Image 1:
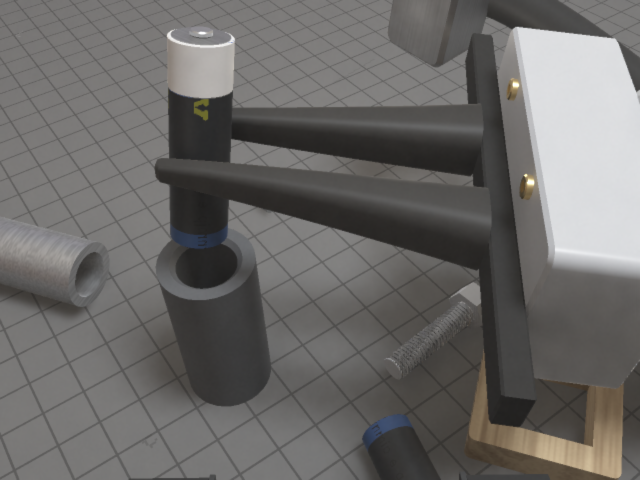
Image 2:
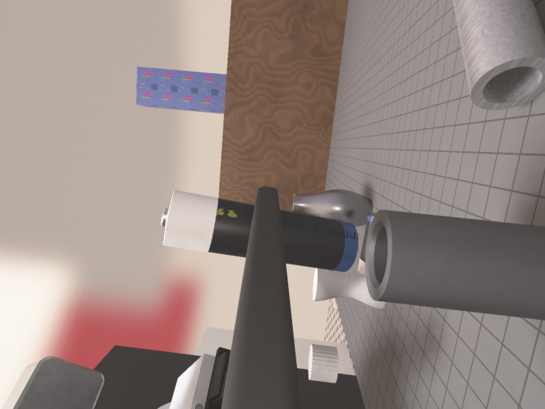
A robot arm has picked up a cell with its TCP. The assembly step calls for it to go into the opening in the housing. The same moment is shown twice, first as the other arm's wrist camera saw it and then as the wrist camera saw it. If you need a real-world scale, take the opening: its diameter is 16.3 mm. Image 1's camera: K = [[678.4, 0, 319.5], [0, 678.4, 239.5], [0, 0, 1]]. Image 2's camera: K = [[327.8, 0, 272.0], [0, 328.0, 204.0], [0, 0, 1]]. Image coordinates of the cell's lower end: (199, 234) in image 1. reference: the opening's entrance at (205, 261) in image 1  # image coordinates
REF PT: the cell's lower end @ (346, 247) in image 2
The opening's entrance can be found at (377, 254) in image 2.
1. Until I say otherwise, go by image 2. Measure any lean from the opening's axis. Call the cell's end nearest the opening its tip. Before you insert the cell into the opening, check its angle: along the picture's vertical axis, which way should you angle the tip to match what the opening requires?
Up
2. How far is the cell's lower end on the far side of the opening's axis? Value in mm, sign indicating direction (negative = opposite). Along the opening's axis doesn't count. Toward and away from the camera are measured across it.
-1
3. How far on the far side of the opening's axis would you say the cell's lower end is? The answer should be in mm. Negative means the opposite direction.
-1
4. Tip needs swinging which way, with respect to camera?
Toward the camera.
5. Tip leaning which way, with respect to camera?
Away from the camera.
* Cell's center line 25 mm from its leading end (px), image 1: (200, 143)
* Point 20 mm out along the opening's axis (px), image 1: (193, 205)
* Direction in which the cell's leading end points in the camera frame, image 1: [-0.10, 0.85, 0.52]
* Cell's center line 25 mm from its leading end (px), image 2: (263, 233)
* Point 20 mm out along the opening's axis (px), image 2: (307, 246)
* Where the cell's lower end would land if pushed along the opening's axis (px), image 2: (377, 250)
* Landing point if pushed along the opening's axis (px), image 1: (204, 258)
